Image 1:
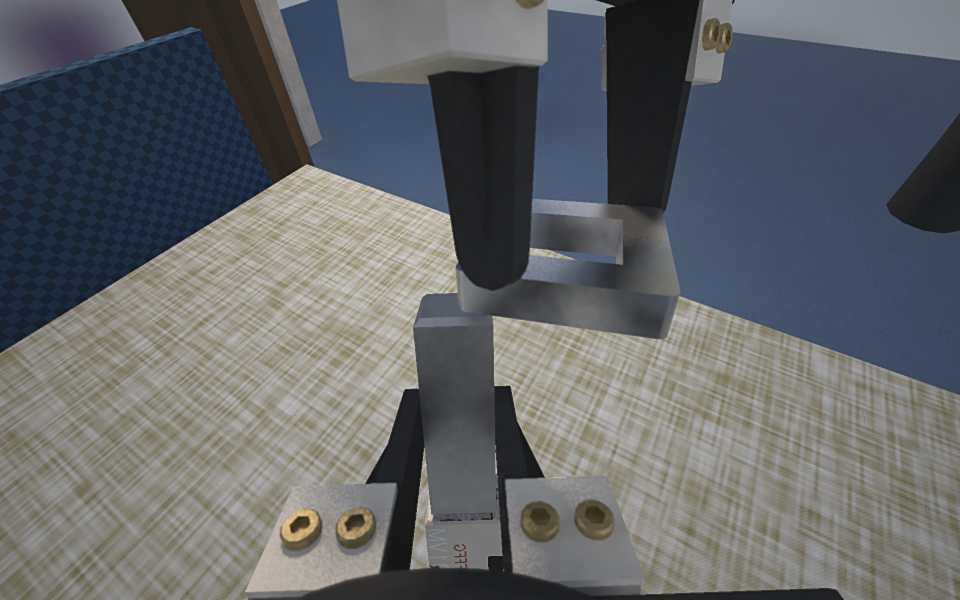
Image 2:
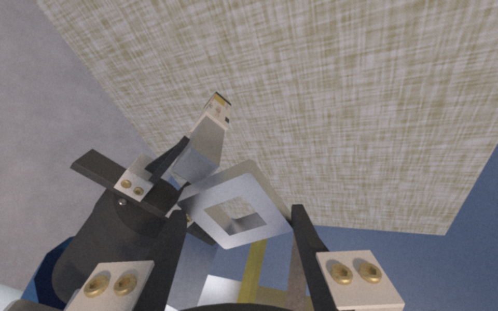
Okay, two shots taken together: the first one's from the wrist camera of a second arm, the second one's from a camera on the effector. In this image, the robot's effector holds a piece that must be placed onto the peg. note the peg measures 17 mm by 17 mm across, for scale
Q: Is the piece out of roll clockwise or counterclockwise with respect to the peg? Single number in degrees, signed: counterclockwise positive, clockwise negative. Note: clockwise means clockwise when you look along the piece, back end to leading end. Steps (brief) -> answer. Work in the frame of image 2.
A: Across its leading end, its midline runs from [207, 213] to [274, 188]
Matched to the peg, that would run from [214, 219] to [266, 180]
So it's rolled about 17° clockwise
So: -17
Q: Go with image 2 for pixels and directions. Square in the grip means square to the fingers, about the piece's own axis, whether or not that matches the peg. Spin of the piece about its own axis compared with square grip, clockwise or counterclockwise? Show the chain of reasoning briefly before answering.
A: Across its leading end, its midline runs from [207, 213] to [274, 188]
Square in the fingers, that would run from [199, 199] to [278, 203]
So it's rolled about 30° counterclockwise
So: counterclockwise
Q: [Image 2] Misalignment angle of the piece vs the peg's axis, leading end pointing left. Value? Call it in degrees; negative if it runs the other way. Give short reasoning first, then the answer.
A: Leading end at [238, 201]
10 mm back along its center line: [235, 217]
If it were straight, that would be at [238, 215]
The difference has a component of 2.4 px left
At about 2.16 px/mm, that's 2.4 / 2.16 = 1.1 mm
Its back end leans asin(1.1 / 10) = 6° that way, so its leading end points right
So: -6
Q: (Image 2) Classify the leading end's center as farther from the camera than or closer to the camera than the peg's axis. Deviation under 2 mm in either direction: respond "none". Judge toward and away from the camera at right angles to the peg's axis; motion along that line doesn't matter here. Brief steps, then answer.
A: Image 2: leading end at [238, 201], peg at [194, 170]
Image 1: leading end at [566, 273], peg at [454, 304]
Let g be the gap along the axis, d the offset away from image 2's camera, and s the offset to the right in image 2
s ≈ 23.5 mm
In image 2 it looks 8.2 mm out along the axis: 0.53 g + 0.83 d - 0.18 s = 8.2
In image 1 it looks 5.6 mm out along the axis: 0.92 g - 0.34 d + 0.18 s = 5.6
Solving: g = 5.7 mm, d = 11.3 mm
So: farther
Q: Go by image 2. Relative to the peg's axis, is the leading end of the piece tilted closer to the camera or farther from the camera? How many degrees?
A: 10° closer
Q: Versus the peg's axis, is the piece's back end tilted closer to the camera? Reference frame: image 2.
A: no
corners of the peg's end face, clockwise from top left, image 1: [426, 293], [484, 292], [486, 316], [420, 318]
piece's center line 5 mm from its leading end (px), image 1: [568, 254]
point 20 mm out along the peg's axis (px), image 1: [449, 216]
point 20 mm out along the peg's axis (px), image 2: [185, 194]
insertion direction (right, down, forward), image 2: [-0.05, -0.44, 0.90]
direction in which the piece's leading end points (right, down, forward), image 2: [0.09, -0.57, 0.82]
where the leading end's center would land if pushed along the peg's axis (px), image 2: [238, 194]
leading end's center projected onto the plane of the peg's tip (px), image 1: [565, 296]
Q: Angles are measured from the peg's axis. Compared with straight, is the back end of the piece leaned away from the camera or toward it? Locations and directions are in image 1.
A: Toward the camera
